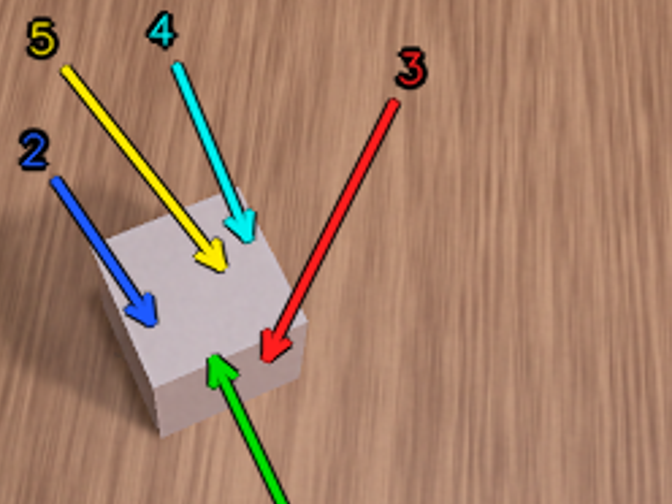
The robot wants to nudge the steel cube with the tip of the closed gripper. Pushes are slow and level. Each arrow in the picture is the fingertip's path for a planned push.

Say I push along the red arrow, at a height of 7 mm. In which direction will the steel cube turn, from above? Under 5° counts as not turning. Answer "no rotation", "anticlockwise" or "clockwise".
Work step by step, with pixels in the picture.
The push goes from [393, 103] to [267, 357].
In the picture, it goes mostly down.
The center of mass is at [198, 314]. Projected to the push's height, it's at [199, 326].
The push's line passes right of the center of mass.
Pushing down, right of the center of mass, turns it clockwise.
Answer: clockwise
